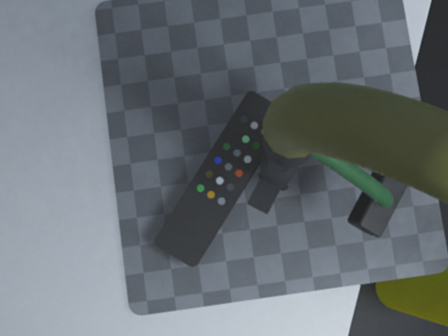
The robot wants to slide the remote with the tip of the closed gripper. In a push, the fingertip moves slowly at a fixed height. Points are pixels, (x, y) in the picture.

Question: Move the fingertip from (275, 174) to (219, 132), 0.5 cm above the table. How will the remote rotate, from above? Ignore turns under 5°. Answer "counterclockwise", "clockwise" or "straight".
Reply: counterclockwise
